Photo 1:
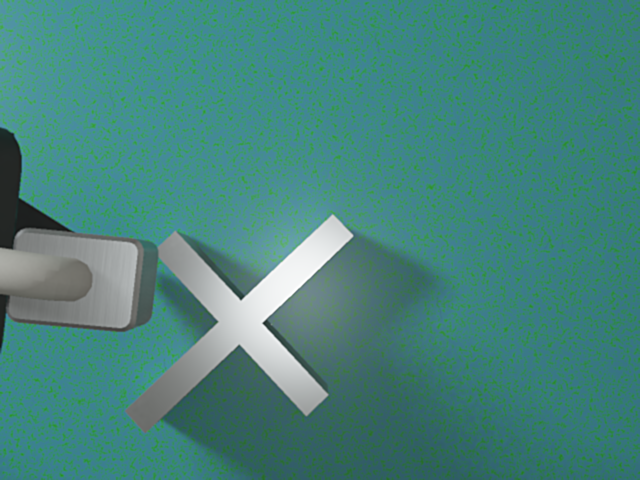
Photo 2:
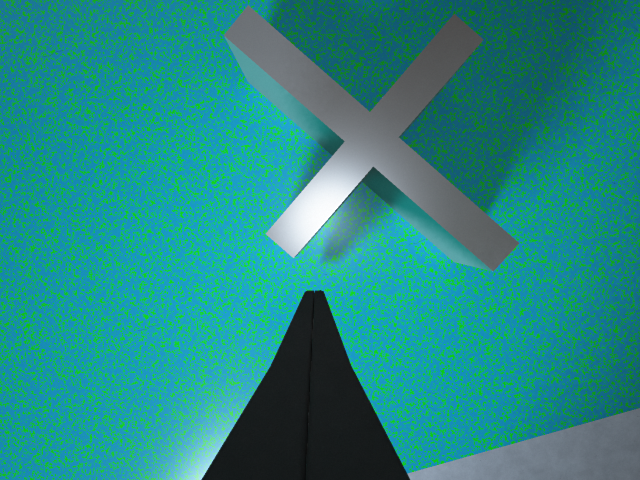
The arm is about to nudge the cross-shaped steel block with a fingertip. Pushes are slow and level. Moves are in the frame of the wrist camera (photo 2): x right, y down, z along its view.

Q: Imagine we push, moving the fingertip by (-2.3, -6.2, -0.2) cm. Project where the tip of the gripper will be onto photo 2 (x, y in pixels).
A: (268, 170)

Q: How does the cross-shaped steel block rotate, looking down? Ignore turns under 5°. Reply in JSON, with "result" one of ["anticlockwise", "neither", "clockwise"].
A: {"result": "clockwise"}

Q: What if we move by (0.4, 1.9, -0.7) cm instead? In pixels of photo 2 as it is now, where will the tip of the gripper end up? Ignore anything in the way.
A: (322, 336)

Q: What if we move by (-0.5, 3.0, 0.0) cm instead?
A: (304, 351)

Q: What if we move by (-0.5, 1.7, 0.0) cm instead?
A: (304, 327)
